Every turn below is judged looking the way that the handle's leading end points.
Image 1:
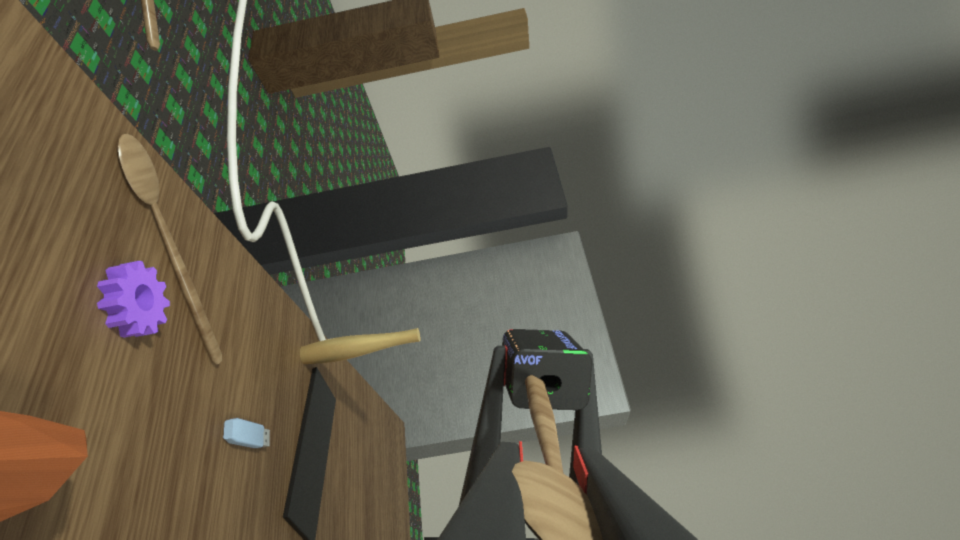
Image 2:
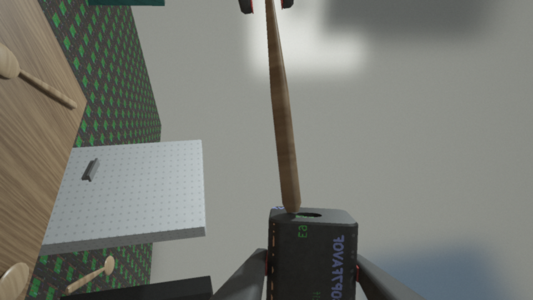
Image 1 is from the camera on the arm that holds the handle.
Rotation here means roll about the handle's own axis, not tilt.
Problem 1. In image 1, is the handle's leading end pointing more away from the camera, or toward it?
Away

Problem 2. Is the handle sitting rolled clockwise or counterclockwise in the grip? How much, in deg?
Clockwise, 26.1°
